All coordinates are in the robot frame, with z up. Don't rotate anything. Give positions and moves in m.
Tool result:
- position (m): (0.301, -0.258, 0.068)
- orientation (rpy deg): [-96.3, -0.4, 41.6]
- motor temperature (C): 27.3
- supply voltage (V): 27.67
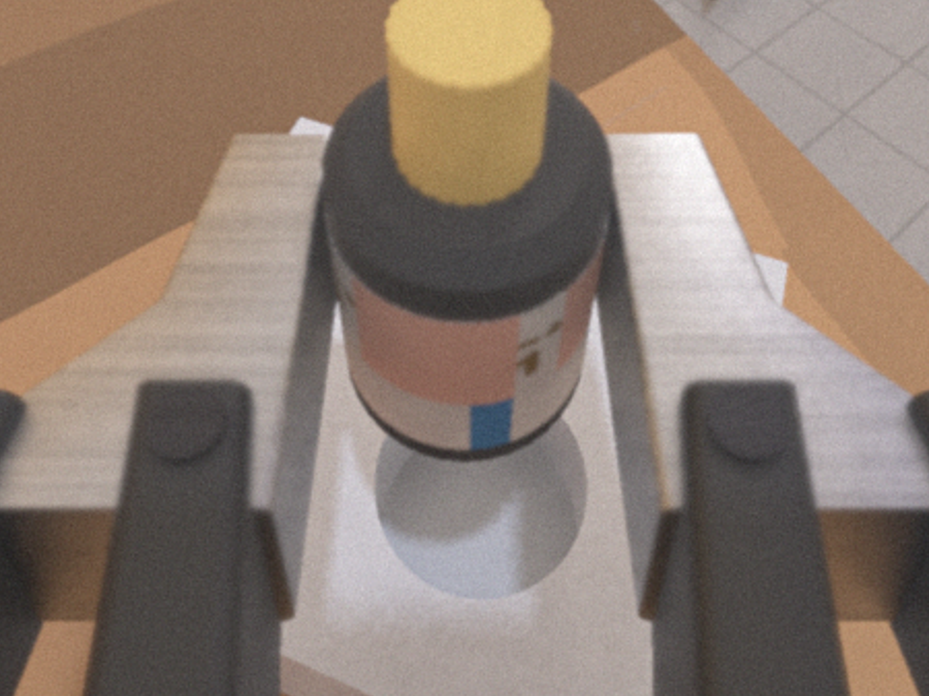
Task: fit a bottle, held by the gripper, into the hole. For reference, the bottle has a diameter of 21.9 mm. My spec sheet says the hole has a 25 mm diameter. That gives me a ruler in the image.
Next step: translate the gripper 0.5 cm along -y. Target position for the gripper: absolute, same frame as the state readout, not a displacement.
(0.301, -0.263, 0.068)
